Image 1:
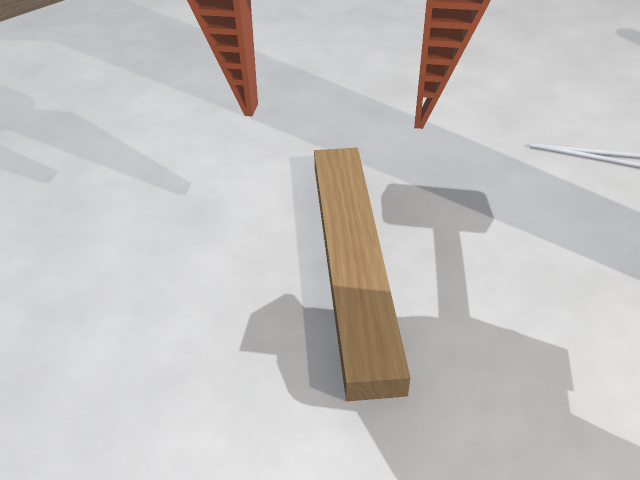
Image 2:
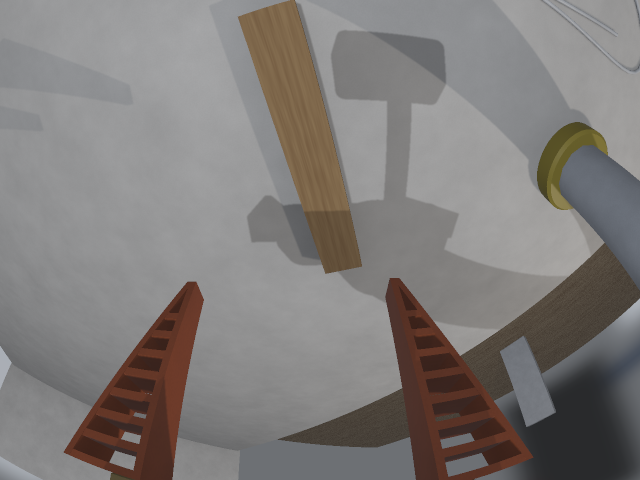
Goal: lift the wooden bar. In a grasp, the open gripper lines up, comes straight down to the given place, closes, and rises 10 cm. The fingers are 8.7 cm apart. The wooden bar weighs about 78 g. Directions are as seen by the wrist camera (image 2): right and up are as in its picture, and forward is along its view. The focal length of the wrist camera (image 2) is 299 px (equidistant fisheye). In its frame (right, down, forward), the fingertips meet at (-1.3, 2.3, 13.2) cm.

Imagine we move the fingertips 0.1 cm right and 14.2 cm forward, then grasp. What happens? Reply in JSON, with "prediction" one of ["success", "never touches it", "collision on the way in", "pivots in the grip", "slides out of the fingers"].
{"prediction": "collision on the way in"}

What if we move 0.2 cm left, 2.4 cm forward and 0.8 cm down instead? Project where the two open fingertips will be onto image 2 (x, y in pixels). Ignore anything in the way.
(213, 297) and (373, 294)

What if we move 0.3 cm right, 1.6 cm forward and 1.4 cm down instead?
(218, 313) and (385, 310)

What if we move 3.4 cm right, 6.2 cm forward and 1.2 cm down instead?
(285, 295) and (414, 290)

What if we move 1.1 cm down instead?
(201, 312) and (386, 310)

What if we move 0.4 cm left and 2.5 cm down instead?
(197, 341) and (377, 340)

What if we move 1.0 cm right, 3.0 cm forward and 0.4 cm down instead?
(237, 290) and (392, 286)

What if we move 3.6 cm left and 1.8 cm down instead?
(141, 320) and (308, 326)

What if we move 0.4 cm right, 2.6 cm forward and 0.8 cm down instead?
(225, 297) and (383, 293)
